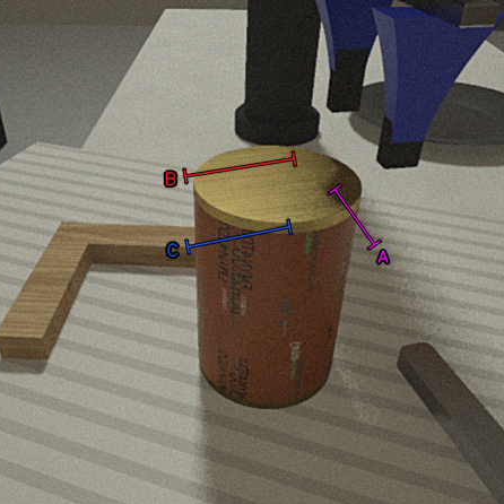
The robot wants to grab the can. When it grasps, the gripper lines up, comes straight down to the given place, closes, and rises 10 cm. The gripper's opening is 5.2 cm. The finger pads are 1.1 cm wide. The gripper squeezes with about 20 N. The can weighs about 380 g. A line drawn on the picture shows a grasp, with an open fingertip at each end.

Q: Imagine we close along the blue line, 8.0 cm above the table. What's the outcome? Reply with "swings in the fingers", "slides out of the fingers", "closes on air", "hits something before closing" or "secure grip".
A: hits something before closing
